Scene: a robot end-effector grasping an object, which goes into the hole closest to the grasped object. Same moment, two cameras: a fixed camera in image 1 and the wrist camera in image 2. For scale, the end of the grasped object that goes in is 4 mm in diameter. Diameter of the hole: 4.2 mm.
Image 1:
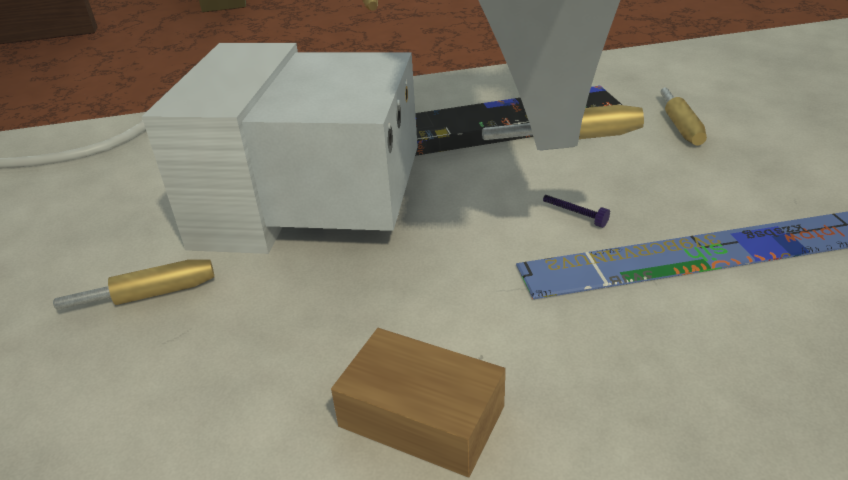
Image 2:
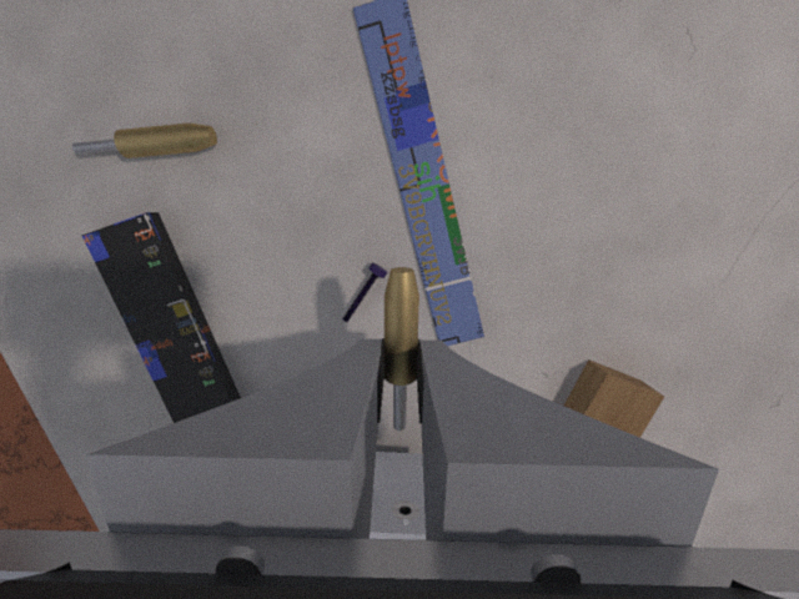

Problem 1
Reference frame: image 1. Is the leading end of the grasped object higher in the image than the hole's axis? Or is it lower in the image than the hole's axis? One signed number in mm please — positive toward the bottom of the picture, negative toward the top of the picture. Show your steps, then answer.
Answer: Tip at (482, 134), hole at (390, 139)
Gap along the axis ≈ 30.2 mm
Pushed straight in, it lands at (391, 132)
Its miss has a component of 6.6 px toward the top of the picture
Scale that way ≈ 3.05 px/mm
Offset = 6.6 / 3.05 = 2.2 mm
Answer: -2.2
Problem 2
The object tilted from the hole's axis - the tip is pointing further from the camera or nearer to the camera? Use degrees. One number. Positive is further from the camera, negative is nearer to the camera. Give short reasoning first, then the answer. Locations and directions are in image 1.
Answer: Tip at (482, 134)
50 mm back along its center line: (640, 117)
If it were straight, that would be at (639, 136)
The difference has a component of 0.6 px nearer to the camera
At about 0.57 px/mm, that's 0.6 / 0.57 = 1.1 mm
Its tail end leans asin(1.1 / 50) = 1° that way, so its tip points further from the camera
Answer: 1
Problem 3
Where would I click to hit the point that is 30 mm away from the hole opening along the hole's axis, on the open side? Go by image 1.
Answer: (481, 140)
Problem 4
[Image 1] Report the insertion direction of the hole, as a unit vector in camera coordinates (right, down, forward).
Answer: [-0.99, -0.04, 0.13]
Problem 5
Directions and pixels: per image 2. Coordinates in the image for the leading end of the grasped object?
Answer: (399, 428)
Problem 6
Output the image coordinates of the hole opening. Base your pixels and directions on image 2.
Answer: (405, 510)
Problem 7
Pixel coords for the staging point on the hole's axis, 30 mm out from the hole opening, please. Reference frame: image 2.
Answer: (410, 428)
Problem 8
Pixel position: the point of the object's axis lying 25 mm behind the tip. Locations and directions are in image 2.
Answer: (400, 355)
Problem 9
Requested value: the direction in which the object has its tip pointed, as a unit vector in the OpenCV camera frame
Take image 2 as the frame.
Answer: [-0.01, 0.95, 0.33]
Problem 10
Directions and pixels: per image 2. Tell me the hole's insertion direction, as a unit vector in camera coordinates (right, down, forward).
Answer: [-0.05, 0.97, 0.22]
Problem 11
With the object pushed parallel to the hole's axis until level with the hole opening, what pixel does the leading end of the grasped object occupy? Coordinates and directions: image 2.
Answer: (394, 511)
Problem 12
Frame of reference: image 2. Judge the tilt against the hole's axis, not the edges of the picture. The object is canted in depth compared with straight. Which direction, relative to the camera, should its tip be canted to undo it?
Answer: Toward the camera
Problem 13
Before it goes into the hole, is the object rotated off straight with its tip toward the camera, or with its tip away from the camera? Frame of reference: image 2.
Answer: It's rotated with its tip away from the camera.
